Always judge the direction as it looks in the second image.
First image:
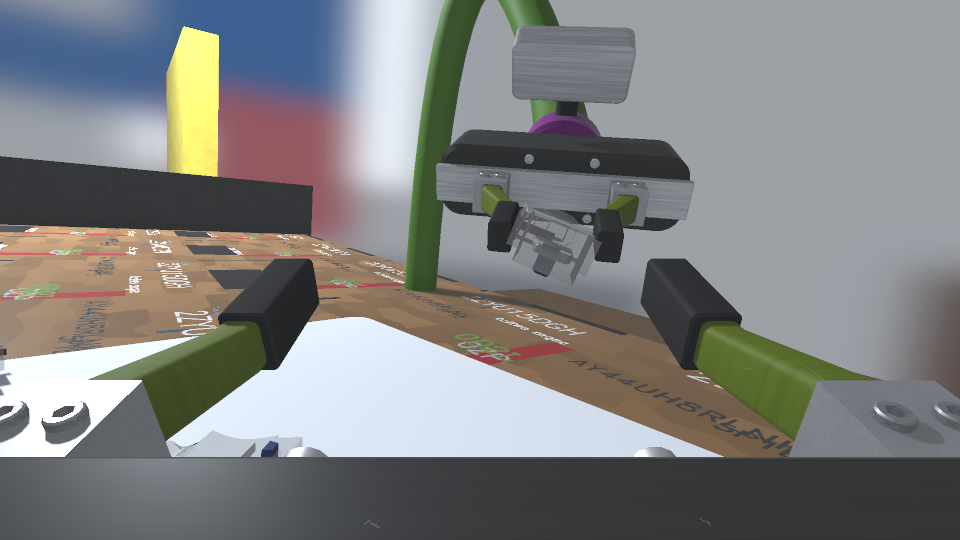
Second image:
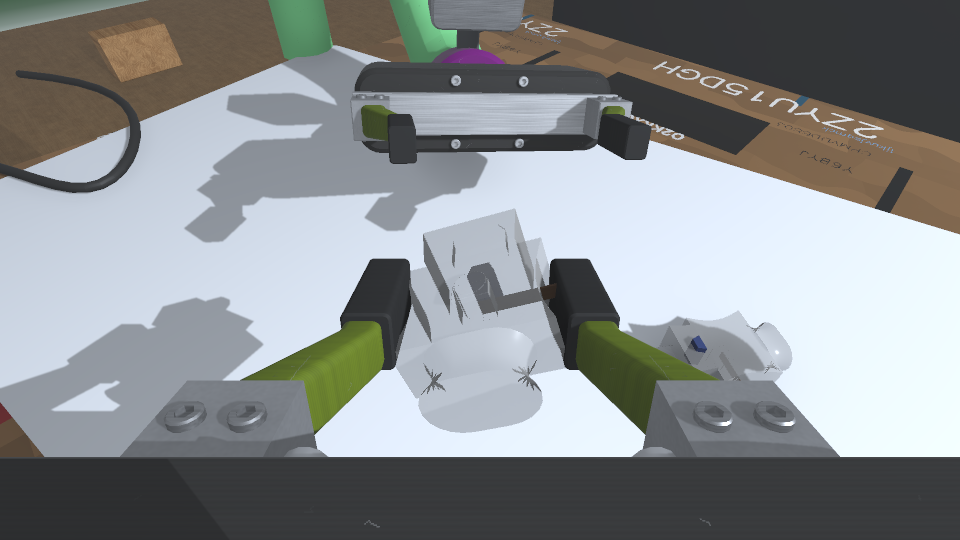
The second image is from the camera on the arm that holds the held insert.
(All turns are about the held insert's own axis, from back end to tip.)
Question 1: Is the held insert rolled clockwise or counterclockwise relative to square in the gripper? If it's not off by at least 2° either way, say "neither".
Counterclockwise
